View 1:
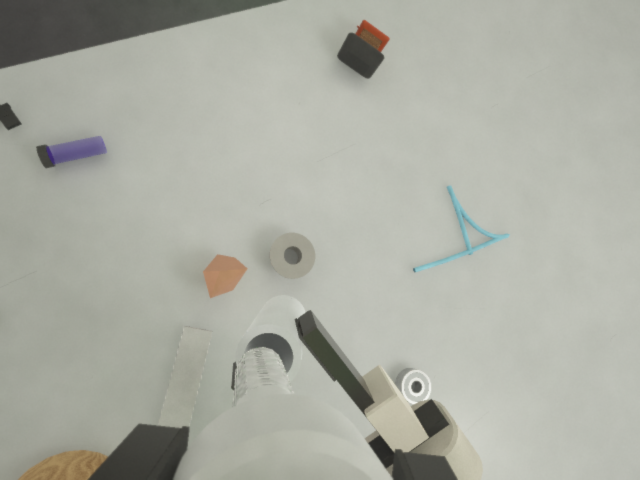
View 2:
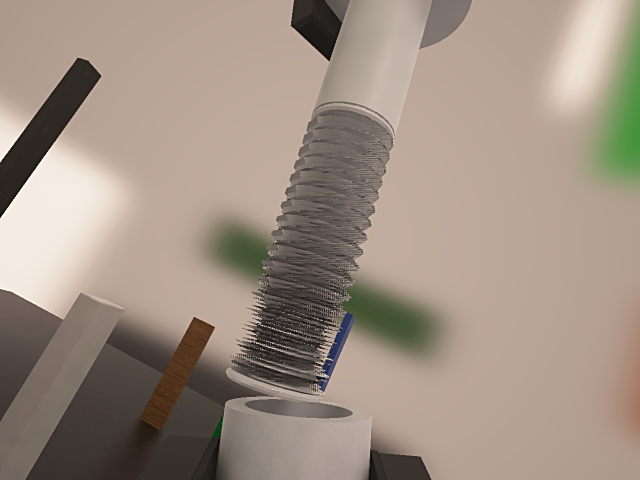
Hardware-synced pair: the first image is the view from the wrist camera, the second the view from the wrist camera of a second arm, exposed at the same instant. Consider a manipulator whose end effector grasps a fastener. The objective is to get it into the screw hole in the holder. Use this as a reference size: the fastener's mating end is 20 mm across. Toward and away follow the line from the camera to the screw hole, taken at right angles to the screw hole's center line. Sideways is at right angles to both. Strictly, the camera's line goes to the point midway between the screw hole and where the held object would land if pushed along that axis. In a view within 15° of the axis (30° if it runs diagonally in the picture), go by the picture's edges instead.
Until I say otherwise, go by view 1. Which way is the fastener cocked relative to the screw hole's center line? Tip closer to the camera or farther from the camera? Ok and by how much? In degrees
Farther, 9 degrees
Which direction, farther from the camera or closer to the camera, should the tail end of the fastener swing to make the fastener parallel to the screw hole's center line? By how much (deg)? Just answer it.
Farther, 9 degrees
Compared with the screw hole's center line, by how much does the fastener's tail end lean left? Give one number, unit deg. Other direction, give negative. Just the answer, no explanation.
-7
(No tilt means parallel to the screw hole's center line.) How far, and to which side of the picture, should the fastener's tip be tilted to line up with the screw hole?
7° to the right
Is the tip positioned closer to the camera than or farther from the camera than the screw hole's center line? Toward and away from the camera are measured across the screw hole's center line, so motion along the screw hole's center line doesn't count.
Farther
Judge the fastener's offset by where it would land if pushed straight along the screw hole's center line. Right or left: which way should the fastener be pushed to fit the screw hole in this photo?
It should be pushed to the right.
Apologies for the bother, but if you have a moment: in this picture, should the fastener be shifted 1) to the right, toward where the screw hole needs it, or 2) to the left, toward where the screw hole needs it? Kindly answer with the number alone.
1
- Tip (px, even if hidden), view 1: (259, 370)
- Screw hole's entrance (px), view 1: (268, 357)
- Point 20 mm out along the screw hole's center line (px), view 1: (262, 374)
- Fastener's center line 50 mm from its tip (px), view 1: (265, 411)
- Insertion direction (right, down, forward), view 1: [-0.01, -0.03, 1.00]
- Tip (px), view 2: (273, 388)
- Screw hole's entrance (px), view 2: (298, 407)
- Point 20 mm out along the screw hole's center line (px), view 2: (308, 304)
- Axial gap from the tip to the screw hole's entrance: 3.3 mm
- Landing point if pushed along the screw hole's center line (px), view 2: (271, 406)
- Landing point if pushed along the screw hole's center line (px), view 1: (260, 367)
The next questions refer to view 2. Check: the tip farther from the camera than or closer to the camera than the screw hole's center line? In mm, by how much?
Closer, 1.6 mm
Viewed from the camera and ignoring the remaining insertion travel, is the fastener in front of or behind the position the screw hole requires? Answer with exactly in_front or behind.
in_front
